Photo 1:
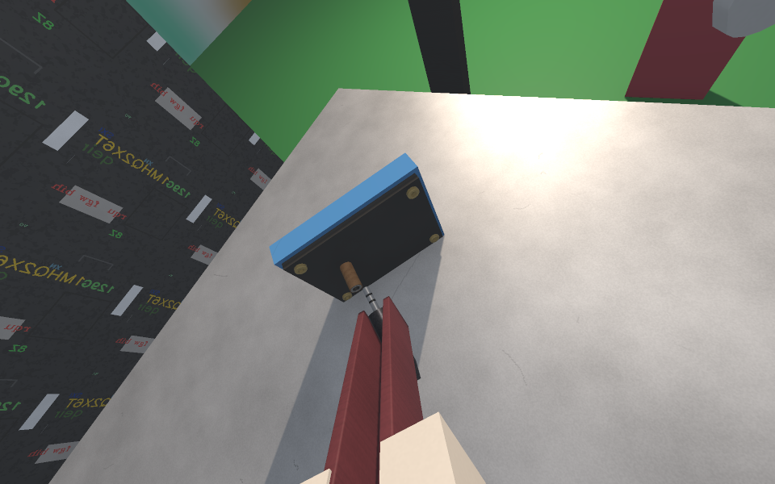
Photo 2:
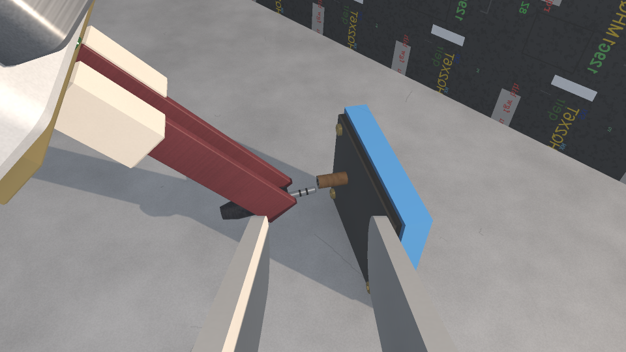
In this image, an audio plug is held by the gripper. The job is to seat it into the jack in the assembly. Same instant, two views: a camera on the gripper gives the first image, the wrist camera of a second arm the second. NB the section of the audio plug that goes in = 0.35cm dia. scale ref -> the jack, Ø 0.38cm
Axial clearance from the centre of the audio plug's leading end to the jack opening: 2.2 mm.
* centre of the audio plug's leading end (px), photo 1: x=365, y=287
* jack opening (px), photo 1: x=356, y=288
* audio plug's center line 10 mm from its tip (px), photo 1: x=374, y=304
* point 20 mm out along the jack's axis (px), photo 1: x=372, y=322
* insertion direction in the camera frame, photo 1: [-0.44, -0.71, 0.56]
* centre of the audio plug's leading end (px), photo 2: x=315, y=189
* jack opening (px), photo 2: x=317, y=182
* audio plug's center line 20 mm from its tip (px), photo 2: x=277, y=199
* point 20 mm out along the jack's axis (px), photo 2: x=279, y=188
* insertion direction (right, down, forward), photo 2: [0.97, -0.15, 0.21]
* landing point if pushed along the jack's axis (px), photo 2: x=319, y=188
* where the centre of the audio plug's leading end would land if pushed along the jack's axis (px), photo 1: x=363, y=284

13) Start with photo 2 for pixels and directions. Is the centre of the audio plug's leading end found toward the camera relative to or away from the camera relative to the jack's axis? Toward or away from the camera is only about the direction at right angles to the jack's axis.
toward

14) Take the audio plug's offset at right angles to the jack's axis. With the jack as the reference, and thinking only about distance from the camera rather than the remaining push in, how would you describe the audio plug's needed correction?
Further from the camera

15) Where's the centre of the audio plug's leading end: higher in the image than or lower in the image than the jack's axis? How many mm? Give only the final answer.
3 mm lower

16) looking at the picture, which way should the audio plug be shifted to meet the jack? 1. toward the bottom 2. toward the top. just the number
2
